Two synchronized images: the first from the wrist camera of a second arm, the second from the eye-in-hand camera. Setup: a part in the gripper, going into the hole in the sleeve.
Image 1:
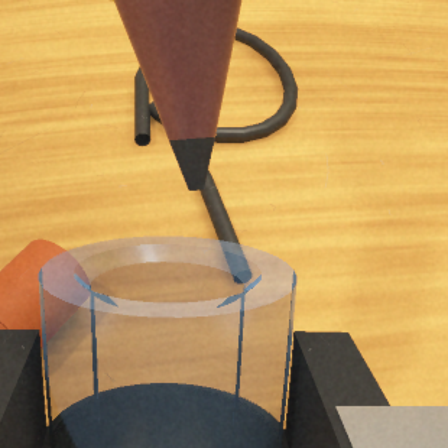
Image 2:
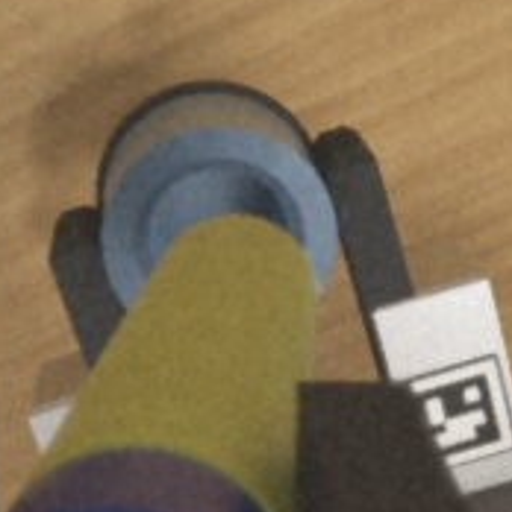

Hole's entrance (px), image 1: [167, 269]
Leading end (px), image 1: [196, 189]
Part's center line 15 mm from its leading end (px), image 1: [185, 68]
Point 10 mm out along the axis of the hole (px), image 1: [168, 192]
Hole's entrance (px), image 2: [219, 241]
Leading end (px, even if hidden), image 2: [248, 253]
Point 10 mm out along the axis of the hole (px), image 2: [224, 262]
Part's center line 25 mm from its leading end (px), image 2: [235, 294]
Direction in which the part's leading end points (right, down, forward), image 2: [0.09, -0.36, 0.93]
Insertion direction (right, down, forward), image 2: [-0.04, -0.45, 0.89]
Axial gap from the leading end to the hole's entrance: 1.03 cm
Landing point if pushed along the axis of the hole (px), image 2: [242, 232]
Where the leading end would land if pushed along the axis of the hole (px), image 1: [194, 269]

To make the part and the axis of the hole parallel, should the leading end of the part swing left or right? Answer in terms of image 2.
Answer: Left

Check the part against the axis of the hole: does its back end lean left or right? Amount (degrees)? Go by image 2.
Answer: 6° left

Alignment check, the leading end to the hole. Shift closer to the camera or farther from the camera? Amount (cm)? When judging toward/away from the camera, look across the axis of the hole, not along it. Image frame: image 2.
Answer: 0.06 cm farther

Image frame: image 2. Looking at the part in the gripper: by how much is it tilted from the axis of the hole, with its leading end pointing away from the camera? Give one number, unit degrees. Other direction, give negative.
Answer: 8
